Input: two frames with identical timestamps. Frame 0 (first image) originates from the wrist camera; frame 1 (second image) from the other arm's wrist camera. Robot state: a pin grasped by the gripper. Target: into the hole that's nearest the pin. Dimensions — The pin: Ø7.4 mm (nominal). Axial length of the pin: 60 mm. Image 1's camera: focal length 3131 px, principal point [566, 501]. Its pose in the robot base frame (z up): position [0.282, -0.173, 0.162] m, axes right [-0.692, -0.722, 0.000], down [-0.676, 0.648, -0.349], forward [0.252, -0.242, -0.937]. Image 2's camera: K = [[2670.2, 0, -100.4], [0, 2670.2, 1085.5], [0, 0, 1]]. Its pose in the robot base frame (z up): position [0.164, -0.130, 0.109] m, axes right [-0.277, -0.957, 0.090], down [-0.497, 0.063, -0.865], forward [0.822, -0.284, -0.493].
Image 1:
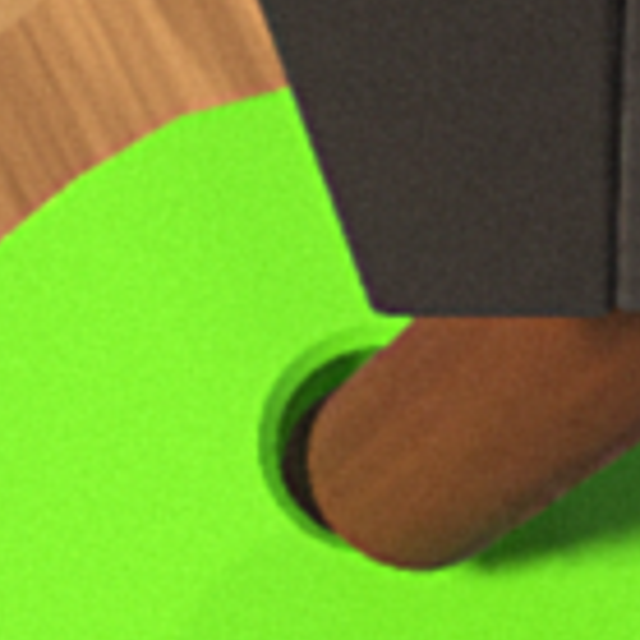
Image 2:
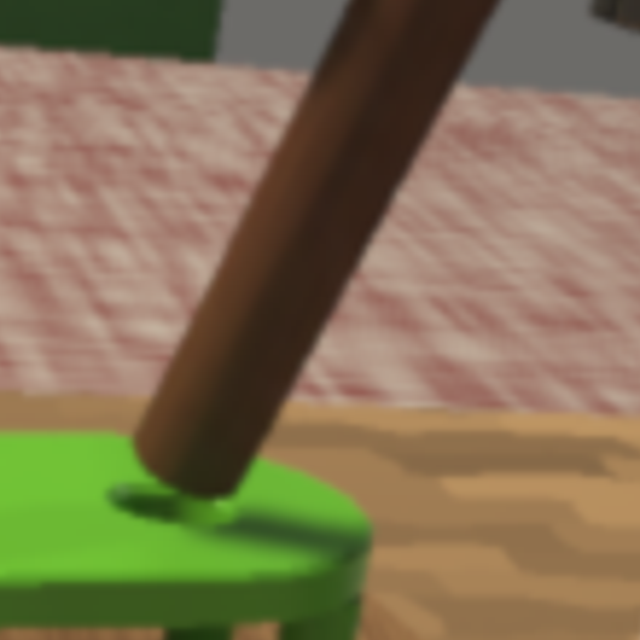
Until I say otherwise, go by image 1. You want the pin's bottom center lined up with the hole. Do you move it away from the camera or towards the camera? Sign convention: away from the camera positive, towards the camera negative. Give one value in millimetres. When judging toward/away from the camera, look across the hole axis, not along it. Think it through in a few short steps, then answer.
Image 1: bottom at [409, 470], hole at [381, 437]
Image 2: bottom at [183, 468], hole at [173, 503]
Let g be the gap along the axis, d the offset away from image 1's camera, and s the offset to the right in image 1
s ≈ 0.8 mm
In image 1 it looks -1.2 mm out along the axis: 0.37 g + 0.93 d - 0.01 s = -1.2
In image 2 it looks 2.1 mm out along the axis: 0.96 g + 0.28 d - 0.06 s = 2.1
Solving: g = 3.0 mm, d = -2.5 mm
Answer: 2.5
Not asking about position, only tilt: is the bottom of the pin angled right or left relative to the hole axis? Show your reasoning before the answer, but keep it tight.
Bottom at [409, 470]
10 mm back along its center line: [507, 391]
If it were straight, that would be at [394, 355]
The difference has a component of 106.7 px right
At about 32.07 px/mm, that's 106.7 / 32.07 = 3.3 mm
Its back end leans asin(3.3 / 10) = 19° that way, so its bottom points left
Answer: left
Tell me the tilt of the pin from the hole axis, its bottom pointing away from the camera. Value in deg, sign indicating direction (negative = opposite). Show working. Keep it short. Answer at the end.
Bottom at [409, 470]
10 mm back along its center line: [507, 391]
If it were straight, that would be at [394, 355]
The difference has a component of 42.7 px towards the camera
At about 29.57 px/mm, that's 42.7 / 29.57 = 1.4 mm
Its back end leans asin(1.4 / 10) = 8° that way, so its bottom points away from the camera
Answer: 8
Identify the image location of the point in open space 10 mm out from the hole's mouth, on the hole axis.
[364, 323]
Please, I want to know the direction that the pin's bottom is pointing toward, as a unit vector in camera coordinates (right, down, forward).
[-0.35, 0.24, 0.91]
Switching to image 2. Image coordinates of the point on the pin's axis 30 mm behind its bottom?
[416, 16]
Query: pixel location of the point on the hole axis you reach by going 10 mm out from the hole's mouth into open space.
[196, 344]
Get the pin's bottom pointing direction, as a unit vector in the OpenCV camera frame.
[-0.35, 0.66, 0.66]
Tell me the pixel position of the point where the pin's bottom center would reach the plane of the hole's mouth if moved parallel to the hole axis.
[176, 516]
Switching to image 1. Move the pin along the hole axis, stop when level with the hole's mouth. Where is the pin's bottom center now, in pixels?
[413, 501]
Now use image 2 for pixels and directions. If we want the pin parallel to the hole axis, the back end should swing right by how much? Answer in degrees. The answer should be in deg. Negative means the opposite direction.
-17
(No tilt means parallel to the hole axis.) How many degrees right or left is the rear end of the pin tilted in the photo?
17° right.
